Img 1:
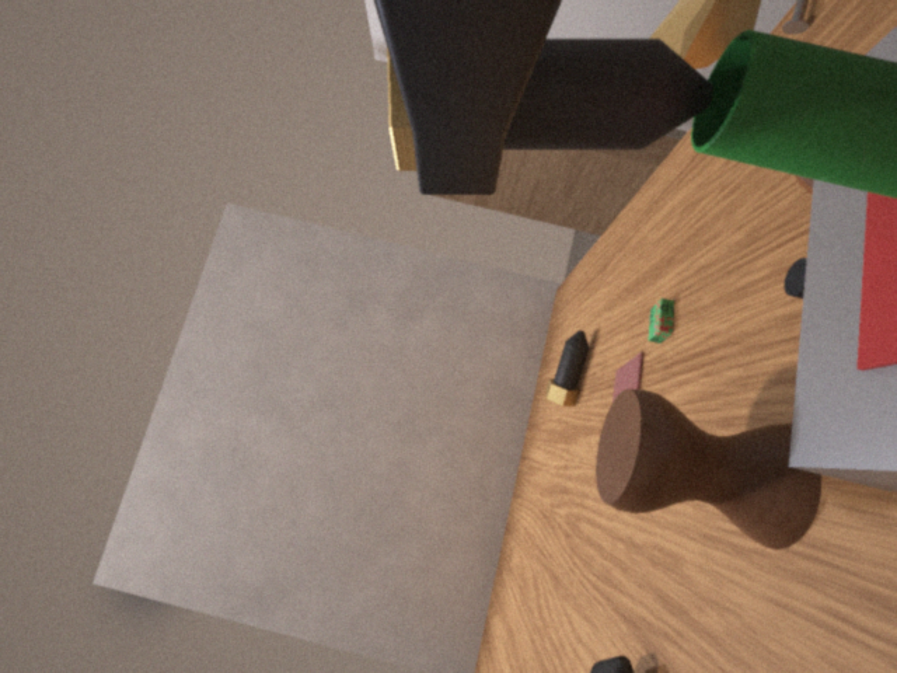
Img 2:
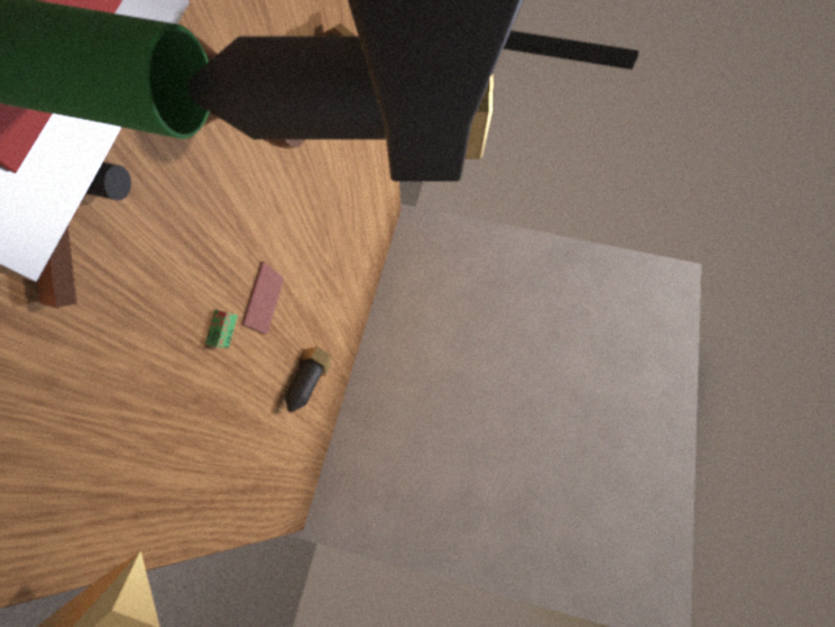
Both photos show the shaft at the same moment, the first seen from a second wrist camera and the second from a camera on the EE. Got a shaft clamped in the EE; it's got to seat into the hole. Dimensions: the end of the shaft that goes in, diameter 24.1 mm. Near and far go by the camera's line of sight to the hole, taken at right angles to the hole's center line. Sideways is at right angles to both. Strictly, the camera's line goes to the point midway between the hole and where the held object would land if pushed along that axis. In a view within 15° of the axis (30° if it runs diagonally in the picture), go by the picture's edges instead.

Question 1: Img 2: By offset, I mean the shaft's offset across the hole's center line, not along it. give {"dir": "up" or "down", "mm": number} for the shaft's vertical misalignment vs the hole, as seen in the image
{"dir": "down", "mm": 0.9}
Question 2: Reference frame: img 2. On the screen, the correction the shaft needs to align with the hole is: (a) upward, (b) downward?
(a) upward
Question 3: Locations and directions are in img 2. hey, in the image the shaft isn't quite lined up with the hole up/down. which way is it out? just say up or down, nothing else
down
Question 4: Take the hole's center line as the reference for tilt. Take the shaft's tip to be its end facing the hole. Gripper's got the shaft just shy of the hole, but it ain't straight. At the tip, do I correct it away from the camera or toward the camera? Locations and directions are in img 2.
Away
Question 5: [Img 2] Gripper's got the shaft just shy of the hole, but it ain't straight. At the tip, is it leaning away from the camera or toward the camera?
Toward
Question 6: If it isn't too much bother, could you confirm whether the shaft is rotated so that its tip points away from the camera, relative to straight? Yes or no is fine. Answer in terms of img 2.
No
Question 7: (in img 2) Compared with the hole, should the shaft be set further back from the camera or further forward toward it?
Further forward
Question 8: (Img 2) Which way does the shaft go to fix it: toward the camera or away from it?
Toward the camera, 1.2 mm.
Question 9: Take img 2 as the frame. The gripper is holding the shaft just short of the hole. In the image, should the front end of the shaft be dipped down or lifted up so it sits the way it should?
up
